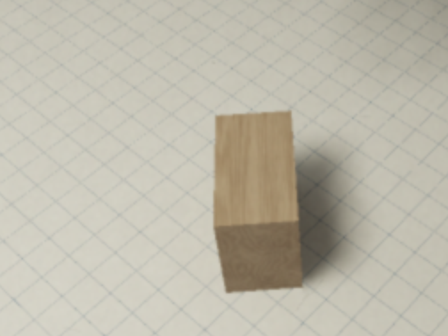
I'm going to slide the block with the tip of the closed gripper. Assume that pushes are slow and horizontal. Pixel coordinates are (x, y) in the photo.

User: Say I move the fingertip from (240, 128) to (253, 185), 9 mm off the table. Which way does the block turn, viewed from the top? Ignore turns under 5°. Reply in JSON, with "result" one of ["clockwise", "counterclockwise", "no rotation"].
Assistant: {"result": "no rotation"}
